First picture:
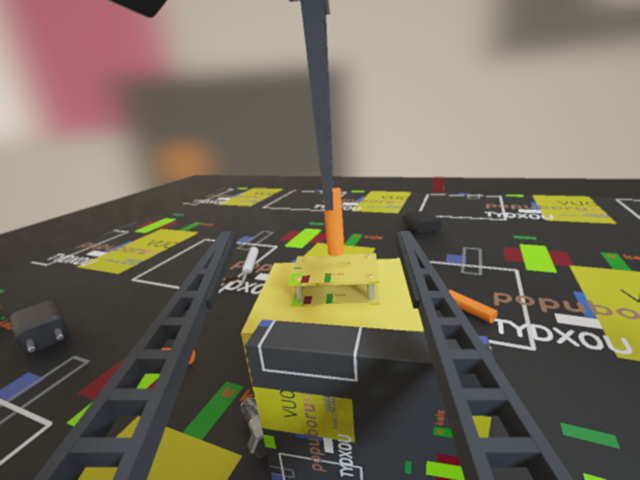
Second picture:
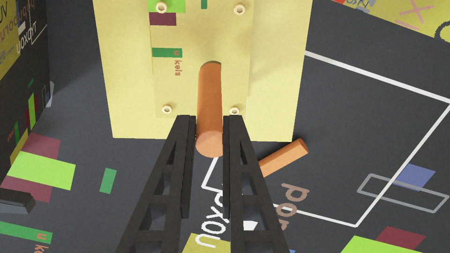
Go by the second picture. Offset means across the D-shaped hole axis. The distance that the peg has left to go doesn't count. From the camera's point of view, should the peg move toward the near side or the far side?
Toward the far side.
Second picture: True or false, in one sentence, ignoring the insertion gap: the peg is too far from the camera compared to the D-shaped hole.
False, it is not too far from the camera.
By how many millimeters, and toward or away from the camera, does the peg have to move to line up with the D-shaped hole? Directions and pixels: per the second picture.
3.9 mm away from the camera.
